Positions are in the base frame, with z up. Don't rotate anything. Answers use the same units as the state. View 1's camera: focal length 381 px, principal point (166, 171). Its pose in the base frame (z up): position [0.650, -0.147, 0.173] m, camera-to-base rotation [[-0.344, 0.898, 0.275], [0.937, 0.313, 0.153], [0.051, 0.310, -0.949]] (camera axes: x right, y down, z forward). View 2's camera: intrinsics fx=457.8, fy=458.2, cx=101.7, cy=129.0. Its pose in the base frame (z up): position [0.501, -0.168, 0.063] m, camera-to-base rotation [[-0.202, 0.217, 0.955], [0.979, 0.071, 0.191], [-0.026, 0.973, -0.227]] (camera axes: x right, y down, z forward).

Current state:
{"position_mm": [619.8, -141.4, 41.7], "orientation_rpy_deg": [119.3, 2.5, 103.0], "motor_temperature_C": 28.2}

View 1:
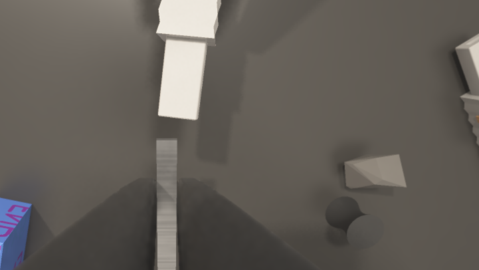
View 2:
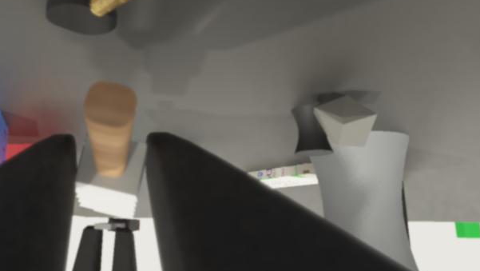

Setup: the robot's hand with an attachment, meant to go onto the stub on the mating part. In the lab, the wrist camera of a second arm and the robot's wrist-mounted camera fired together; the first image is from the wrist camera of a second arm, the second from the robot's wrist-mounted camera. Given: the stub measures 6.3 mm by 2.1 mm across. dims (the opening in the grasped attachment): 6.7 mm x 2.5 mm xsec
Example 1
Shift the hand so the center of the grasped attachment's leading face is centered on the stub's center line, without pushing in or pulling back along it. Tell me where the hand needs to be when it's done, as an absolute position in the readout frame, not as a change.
[621.5, -145.2, 50.0]
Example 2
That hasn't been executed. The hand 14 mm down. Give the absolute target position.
[619.8, -141.4, 27.7]
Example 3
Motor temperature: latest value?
28.2 C
